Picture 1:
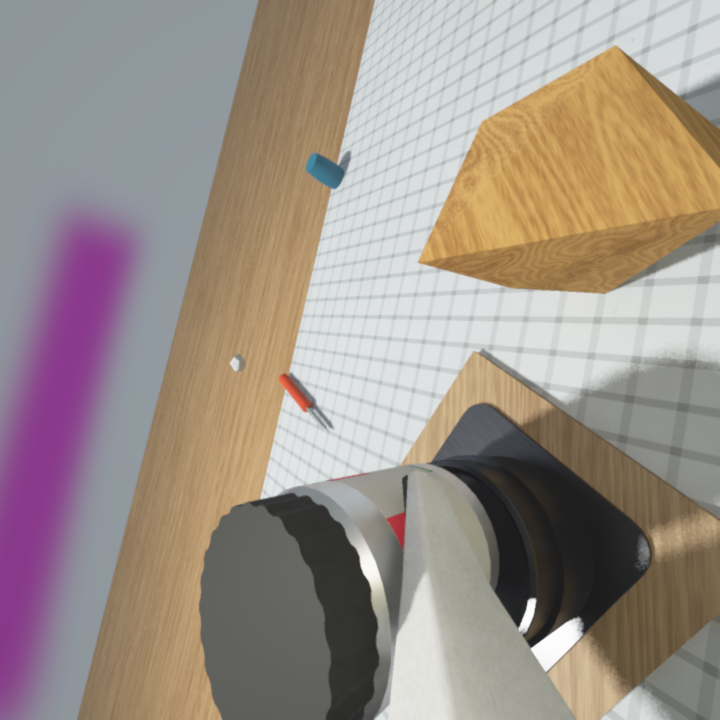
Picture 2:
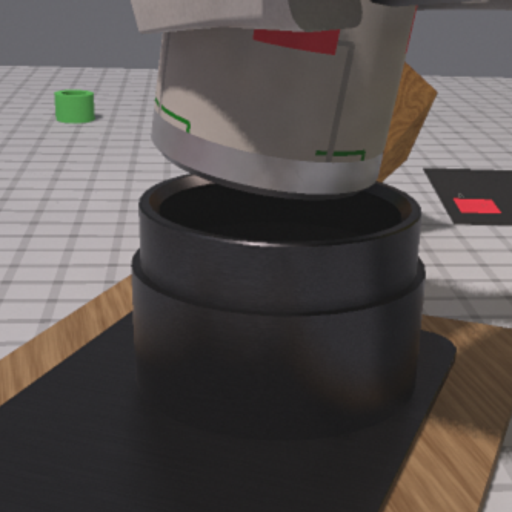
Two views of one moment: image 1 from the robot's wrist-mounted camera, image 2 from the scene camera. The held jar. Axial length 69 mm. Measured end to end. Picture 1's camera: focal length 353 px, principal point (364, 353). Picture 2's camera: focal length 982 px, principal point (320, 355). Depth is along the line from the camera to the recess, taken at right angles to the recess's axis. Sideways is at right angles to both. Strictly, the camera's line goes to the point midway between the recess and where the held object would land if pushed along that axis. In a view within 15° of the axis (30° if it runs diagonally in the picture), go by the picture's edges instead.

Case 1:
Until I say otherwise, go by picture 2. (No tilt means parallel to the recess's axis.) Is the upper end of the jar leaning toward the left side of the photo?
No
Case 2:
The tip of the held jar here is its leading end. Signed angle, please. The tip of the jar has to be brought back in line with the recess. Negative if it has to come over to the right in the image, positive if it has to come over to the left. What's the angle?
-9°
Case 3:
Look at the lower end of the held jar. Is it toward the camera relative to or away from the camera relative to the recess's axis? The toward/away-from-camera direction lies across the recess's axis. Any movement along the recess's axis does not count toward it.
away
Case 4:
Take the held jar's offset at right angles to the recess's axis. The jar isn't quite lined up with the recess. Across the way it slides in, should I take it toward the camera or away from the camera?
toward
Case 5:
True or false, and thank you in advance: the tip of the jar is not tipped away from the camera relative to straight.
False
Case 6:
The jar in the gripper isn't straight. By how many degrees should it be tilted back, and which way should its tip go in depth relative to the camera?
3°, tip toward the camera
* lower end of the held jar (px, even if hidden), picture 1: (430, 537)
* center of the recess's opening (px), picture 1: (449, 550)
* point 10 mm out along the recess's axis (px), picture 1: (431, 555)
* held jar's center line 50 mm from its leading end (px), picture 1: (320, 591)
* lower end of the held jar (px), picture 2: (264, 161)
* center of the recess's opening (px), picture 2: (281, 200)
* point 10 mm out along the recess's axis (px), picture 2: (282, 155)
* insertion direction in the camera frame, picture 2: [-0.04, 0.91, 0.42]
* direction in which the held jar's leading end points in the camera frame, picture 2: [-0.19, 0.87, 0.45]
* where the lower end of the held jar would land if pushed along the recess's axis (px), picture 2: (263, 195)
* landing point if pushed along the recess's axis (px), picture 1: (443, 534)
